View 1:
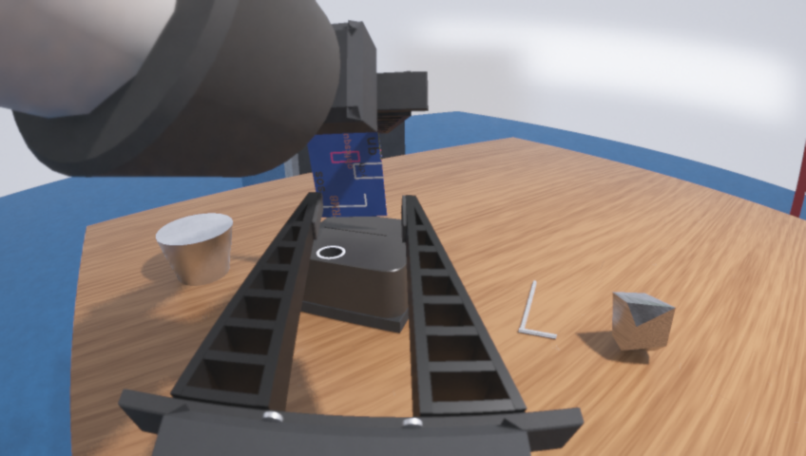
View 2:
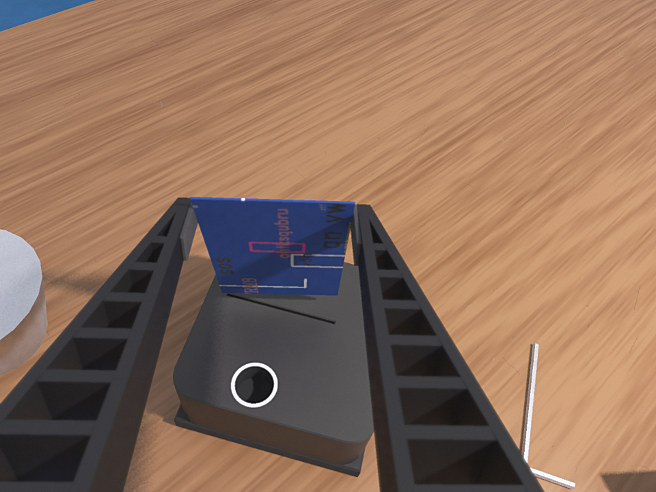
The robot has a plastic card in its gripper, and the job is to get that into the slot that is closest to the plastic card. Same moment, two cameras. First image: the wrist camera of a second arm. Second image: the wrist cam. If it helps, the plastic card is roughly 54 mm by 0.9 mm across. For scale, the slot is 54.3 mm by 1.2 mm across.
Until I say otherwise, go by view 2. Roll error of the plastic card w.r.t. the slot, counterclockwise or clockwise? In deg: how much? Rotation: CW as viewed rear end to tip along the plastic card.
14.3° counterclockwise
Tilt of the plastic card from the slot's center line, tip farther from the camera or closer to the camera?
Farther
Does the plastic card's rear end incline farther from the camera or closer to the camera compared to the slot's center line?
Closer
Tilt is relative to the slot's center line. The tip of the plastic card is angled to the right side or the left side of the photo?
It is angled to the right side.
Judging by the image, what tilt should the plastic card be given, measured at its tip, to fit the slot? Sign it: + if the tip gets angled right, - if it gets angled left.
-2.5°
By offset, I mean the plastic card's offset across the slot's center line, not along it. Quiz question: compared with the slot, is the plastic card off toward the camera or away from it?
Away from it
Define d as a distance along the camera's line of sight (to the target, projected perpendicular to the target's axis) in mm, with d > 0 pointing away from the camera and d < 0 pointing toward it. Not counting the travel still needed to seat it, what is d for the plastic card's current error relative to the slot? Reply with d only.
1.1
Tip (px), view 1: (353, 216)
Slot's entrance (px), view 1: (354, 231)
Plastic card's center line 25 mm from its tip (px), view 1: (349, 188)
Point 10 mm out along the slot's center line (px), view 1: (353, 219)
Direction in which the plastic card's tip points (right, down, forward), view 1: [0.07, 0.85, 0.53]
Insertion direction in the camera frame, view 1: [0.01, 0.92, 0.39]
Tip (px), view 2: (280, 293)
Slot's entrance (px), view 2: (280, 308)
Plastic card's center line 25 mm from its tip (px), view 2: (278, 272)
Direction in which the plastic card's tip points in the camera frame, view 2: [-0.05, 0.44, 0.90]
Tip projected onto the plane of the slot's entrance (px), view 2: (279, 306)
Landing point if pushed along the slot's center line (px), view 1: (354, 230)
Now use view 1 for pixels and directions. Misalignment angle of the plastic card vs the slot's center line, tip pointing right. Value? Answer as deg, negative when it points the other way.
4.4
